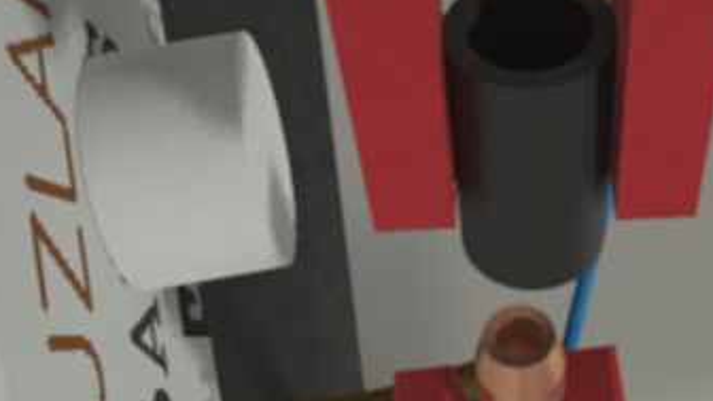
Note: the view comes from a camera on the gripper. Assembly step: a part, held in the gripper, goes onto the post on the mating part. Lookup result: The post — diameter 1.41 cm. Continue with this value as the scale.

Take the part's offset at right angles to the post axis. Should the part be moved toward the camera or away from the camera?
toward the camera
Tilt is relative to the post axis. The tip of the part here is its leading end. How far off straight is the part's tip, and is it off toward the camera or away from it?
1.6°, toward the camera
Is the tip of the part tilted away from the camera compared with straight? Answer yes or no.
no
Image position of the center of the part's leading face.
[533, 233]
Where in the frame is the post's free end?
[518, 335]
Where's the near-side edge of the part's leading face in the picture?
[535, 291]
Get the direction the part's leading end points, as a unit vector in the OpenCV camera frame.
[0.01, 0.64, 0.77]
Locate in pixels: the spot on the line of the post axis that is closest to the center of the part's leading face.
[515, 263]
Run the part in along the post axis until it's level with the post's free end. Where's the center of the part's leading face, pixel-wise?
[534, 307]
